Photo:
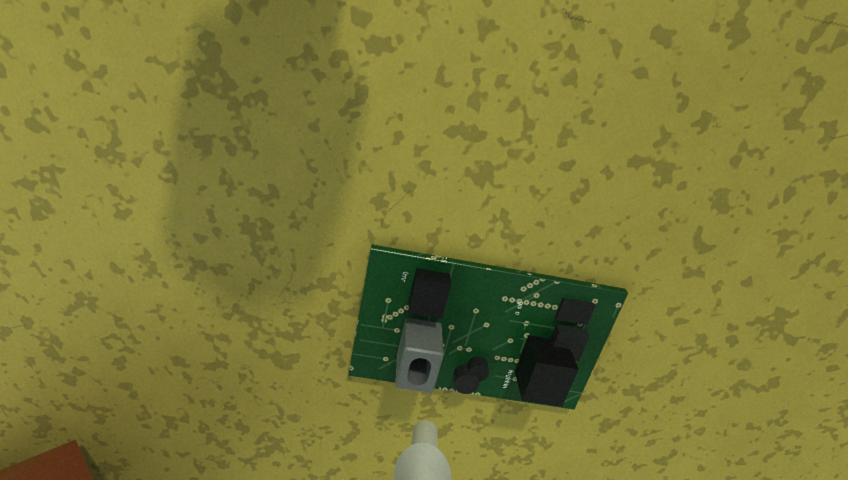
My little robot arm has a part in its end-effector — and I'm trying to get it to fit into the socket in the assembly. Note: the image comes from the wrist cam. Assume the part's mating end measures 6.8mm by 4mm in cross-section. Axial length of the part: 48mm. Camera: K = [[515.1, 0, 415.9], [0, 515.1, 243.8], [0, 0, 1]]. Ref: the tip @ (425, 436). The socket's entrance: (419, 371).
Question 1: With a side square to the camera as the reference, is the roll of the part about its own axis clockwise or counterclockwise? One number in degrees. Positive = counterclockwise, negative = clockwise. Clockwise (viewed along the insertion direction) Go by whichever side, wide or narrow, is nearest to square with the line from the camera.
2

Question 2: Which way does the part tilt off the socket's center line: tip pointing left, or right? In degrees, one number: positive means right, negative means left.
3

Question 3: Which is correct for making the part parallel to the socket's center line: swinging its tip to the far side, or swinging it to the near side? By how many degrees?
Near side, 7°

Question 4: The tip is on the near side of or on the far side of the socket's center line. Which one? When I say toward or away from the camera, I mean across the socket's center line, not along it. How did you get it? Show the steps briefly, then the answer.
Tip at (425, 436), socket at (419, 371)
Gap along the axis ≈ 19.3 mm
Pushed straight in, it lands at (423, 358)
Its miss has a component of 13.6 px to the near side
Scale that way ≈ 3.92 px/mm
Offset = 13.6 / 3.92 = 3.5 mm
Answer: Near side

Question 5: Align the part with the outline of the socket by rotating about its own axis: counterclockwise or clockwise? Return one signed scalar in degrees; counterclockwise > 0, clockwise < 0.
-11

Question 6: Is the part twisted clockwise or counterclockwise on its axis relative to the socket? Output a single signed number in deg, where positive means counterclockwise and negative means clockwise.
11
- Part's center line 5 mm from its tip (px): (423, 459)
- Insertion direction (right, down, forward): [0.00, -0.46, 0.89]
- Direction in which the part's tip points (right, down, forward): [0.06, -0.35, 0.93]
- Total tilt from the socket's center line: 8°
